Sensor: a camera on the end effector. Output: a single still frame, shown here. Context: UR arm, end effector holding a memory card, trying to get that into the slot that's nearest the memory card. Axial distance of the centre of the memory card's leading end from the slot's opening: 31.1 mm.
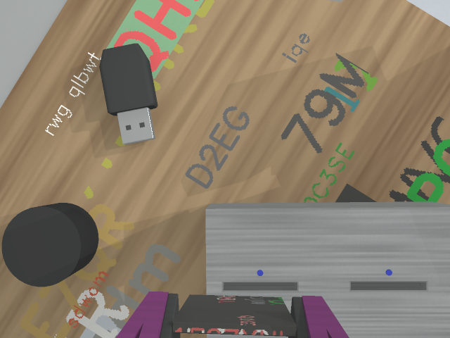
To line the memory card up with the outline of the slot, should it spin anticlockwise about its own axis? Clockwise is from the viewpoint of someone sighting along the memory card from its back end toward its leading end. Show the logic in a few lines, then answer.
Across its leading end, its midline runs from (189, 298) to (281, 301)
Matched to the slot, that would run from (189, 299) to (281, 299)
So it's rolled about 2° clockwise
Answer: Yes
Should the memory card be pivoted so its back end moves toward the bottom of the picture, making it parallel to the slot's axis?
Yes
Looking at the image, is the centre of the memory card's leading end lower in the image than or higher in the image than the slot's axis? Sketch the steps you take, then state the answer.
Leading end at (235, 299), slot at (260, 286)
Gap along the axis ≈ 31.1 mm
Pushed straight in, it lands at (236, 273)
Its miss has a component of 13.0 px toward the top of the picture
Scale that way ≈ 3.04 px/mm
Offset = 13.0 / 3.04 = 4.3 mm
Answer: Higher
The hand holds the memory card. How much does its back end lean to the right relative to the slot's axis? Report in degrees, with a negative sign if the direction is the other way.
0
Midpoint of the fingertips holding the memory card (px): (234, 319)
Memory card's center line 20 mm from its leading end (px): (234, 316)
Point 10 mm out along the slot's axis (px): (261, 294)
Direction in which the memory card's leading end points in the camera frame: [0.03, 0.11, 0.99]
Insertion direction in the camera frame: [0.03, 0.01, 1.00]
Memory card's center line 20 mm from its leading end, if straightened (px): (234, 325)
